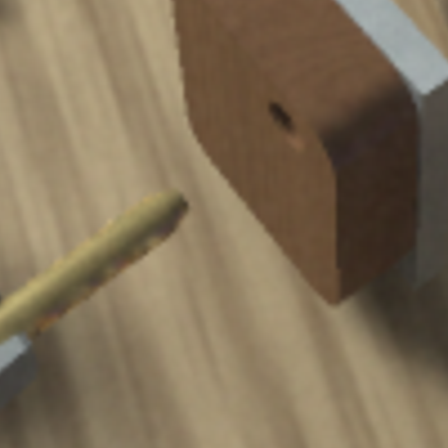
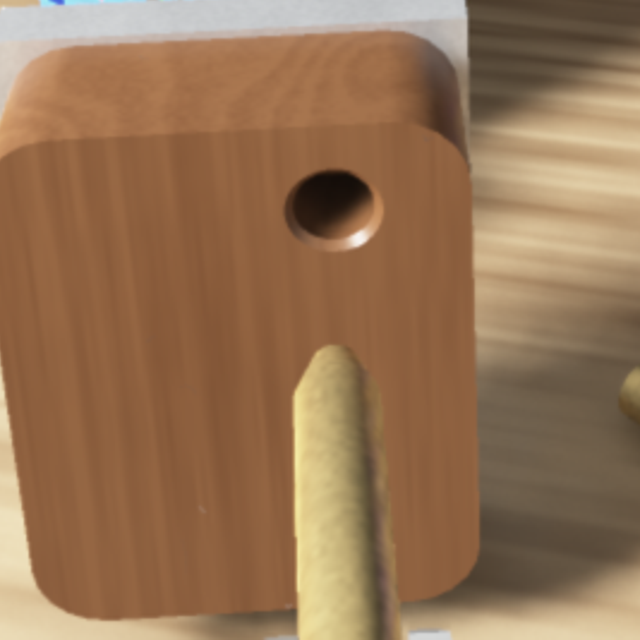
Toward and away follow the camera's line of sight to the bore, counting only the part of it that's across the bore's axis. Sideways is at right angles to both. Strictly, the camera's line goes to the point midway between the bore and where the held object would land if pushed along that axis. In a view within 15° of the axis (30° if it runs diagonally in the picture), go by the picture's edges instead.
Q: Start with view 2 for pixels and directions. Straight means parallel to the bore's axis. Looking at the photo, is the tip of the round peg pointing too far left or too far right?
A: It's pointing too far left.
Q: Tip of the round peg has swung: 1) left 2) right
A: 1
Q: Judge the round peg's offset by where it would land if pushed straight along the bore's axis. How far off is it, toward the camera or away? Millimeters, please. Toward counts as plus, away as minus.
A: -1 mm
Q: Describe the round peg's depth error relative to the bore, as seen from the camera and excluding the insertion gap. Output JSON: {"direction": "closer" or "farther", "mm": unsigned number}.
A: {"direction": "farther", "mm": 1}
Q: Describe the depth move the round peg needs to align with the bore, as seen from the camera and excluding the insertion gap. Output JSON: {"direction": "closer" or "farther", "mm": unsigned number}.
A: {"direction": "closer", "mm": 1}
